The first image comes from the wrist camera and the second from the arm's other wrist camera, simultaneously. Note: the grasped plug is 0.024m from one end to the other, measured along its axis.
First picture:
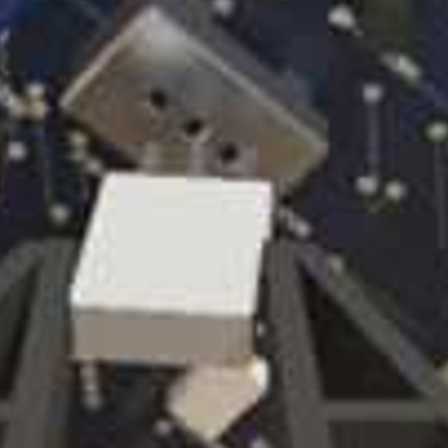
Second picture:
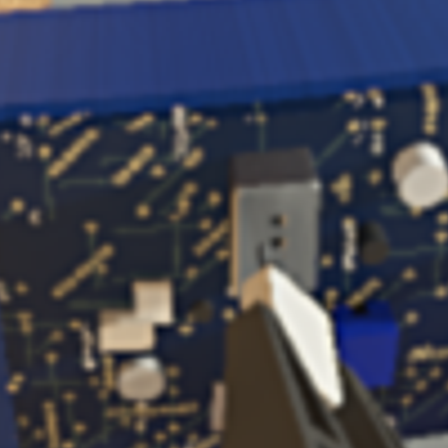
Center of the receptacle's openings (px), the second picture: (276, 243)
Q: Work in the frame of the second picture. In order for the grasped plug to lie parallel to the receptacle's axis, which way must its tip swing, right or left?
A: Left
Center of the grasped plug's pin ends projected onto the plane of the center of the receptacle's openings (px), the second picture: (276, 248)
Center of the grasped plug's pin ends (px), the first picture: (200, 152)
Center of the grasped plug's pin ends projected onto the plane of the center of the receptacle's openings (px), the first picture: (202, 134)
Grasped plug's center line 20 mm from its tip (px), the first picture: (168, 301)
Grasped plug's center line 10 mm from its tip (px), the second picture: (286, 311)
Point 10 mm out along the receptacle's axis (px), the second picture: (286, 291)
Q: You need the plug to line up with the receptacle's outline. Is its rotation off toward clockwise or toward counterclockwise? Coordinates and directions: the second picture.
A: It's off toward counterclockwise.
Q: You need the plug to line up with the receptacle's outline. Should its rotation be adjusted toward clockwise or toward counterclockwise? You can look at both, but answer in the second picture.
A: It should be adjusted toward clockwise.
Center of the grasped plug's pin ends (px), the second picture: (279, 262)
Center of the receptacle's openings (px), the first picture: (194, 129)
